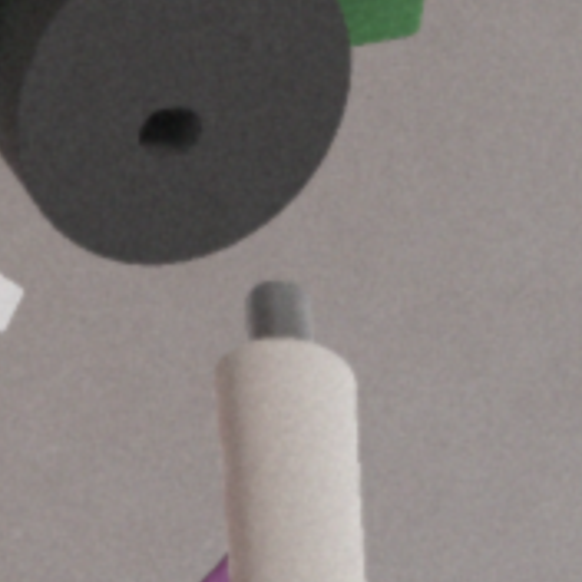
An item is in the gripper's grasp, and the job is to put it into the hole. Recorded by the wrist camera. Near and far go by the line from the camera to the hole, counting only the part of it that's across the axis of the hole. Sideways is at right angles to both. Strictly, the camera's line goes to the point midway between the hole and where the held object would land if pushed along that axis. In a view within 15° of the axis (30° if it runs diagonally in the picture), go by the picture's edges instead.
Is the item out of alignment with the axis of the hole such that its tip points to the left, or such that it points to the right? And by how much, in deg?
Right, 15.4 degrees
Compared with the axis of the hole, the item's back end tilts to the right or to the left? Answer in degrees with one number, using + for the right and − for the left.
-15.4
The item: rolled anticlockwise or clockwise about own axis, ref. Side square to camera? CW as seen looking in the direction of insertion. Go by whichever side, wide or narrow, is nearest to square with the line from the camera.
Clockwise
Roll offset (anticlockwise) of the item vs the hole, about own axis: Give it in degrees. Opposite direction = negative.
-1.4
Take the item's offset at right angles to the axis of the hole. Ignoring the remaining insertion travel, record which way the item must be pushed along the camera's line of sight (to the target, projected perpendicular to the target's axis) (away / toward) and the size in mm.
Toward, 1.2 mm
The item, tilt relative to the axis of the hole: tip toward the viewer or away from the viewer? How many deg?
Away, 14.8 degrees
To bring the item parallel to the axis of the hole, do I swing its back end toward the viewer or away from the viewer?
Away
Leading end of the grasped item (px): (278, 302)
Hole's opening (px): (170, 133)
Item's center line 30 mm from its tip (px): (294, 543)
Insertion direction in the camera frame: [-0.29, -0.60, 0.74]
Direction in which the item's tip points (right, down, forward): [0.07, -0.61, 0.79]
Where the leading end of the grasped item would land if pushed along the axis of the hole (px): (161, 159)
